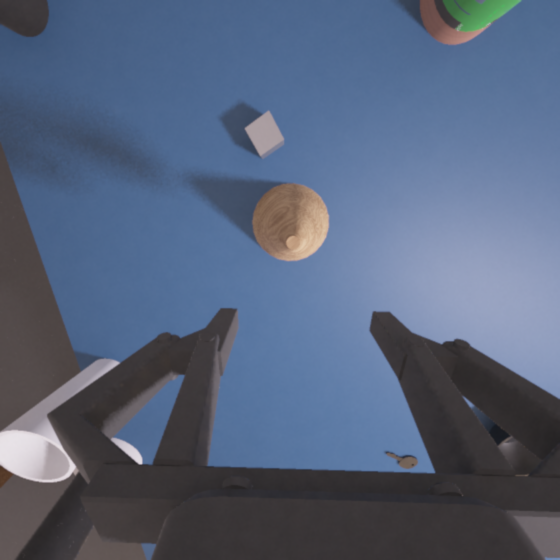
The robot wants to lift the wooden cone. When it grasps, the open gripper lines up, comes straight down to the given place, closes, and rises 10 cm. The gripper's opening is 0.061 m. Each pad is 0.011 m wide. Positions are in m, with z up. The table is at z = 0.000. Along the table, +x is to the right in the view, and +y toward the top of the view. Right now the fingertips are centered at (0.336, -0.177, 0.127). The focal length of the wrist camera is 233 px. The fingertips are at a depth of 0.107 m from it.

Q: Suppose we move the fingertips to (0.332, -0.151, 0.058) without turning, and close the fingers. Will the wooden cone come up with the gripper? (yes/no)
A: yes

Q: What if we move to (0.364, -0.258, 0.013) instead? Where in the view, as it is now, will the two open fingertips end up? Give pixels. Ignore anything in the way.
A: (290, 329) and (349, 330)

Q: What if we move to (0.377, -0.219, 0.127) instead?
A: (321, 388) and (438, 391)

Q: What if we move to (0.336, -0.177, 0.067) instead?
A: (254, 273) and (341, 275)

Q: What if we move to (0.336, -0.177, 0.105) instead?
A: (245, 297) and (357, 300)
